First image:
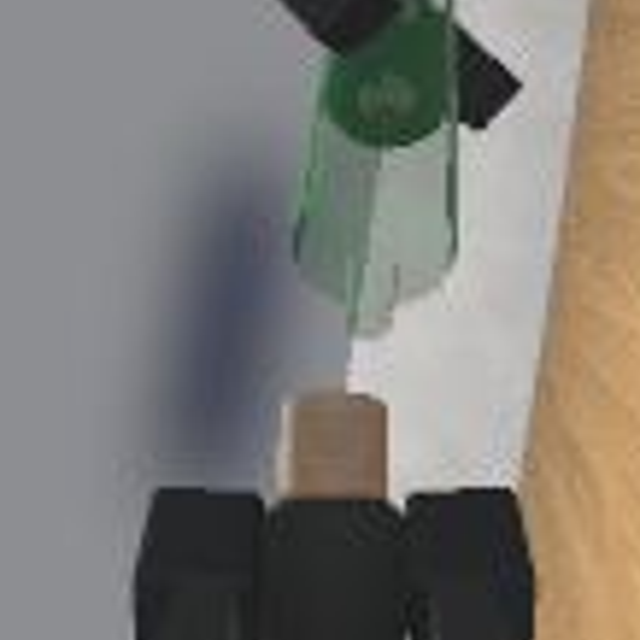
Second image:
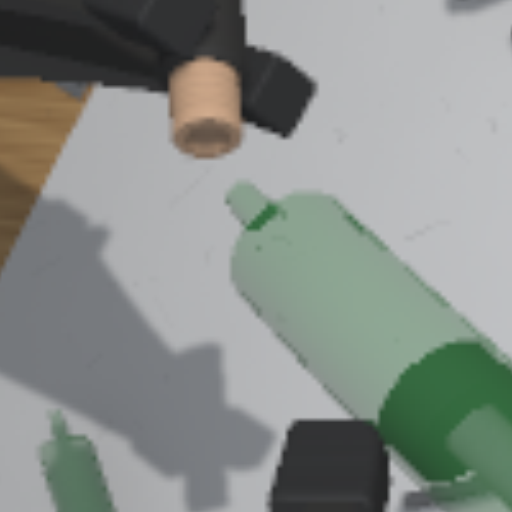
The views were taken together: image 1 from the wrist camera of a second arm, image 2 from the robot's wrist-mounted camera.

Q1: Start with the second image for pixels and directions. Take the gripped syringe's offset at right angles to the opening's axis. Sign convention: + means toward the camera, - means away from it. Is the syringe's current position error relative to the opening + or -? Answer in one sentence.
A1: The error is -.
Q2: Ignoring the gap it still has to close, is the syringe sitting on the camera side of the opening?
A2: No
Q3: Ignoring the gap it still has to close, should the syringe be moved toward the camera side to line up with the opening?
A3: Yes
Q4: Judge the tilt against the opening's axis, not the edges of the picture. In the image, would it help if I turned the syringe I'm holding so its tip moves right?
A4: Yes
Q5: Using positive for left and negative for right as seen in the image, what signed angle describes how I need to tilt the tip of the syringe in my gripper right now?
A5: -26°
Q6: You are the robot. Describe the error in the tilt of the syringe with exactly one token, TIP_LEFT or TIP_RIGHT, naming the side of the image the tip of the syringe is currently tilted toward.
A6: TIP_LEFT
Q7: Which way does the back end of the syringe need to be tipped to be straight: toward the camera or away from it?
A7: The back end needs to be tipped away from the camera.
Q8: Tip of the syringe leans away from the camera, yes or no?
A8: Yes
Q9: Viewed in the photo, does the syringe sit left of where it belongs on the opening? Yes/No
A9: No
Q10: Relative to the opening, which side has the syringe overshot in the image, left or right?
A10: Right
